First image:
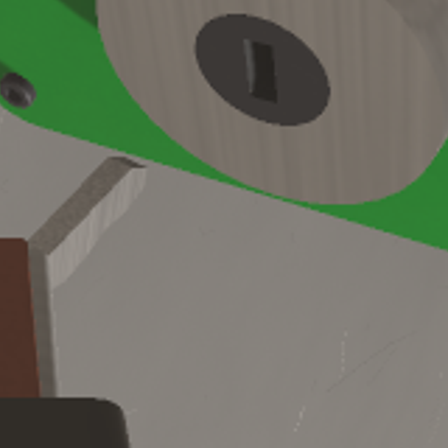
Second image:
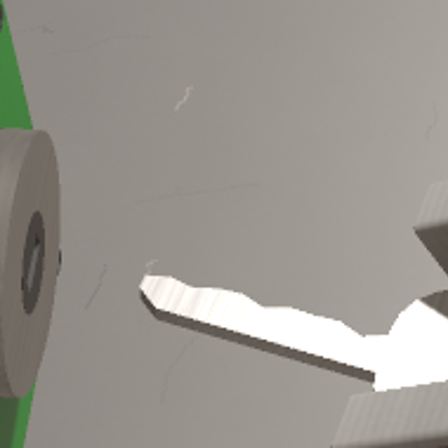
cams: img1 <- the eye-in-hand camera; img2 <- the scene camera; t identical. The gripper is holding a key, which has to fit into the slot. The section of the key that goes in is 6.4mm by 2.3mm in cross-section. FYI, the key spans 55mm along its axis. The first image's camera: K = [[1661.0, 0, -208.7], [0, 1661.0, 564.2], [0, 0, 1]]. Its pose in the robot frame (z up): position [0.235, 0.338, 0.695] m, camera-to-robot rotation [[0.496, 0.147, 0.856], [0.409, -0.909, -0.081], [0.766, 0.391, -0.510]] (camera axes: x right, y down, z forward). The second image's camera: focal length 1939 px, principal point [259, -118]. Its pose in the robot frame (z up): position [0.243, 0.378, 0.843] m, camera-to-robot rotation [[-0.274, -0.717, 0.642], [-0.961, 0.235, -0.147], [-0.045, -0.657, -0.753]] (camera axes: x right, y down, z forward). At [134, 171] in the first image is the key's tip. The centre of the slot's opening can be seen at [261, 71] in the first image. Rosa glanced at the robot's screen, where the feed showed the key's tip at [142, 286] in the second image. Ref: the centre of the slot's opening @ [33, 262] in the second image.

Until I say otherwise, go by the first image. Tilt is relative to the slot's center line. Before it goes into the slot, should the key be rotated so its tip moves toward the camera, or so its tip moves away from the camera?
It should be rotated so its tip moves toward the camera.
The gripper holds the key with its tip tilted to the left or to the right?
The tip is tilted to the right.
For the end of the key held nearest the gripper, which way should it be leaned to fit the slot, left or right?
right
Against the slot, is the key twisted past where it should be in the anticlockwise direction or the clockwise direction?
clockwise
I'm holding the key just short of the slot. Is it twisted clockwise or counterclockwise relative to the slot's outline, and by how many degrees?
Clockwise, 9.6 degrees.
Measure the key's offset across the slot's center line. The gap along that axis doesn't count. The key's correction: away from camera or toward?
Toward the camera.
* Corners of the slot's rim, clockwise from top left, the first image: [243, 38], [272, 45], [278, 103], [250, 95]
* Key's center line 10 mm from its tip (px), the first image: [69, 240]
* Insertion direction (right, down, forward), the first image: [0.56, -0.79, 0.24]
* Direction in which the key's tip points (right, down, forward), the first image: [0.62, -0.66, 0.43]
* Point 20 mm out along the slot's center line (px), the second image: [197, 273]
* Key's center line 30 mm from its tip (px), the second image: [378, 355]
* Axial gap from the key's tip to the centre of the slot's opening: 12.9 mm
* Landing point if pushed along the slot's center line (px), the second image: [38, 280]
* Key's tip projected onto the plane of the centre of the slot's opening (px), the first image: [212, 60]
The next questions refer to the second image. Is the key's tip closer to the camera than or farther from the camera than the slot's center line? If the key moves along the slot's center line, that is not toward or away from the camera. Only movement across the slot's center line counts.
Farther
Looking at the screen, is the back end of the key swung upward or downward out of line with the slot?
downward
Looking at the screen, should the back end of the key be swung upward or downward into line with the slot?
upward
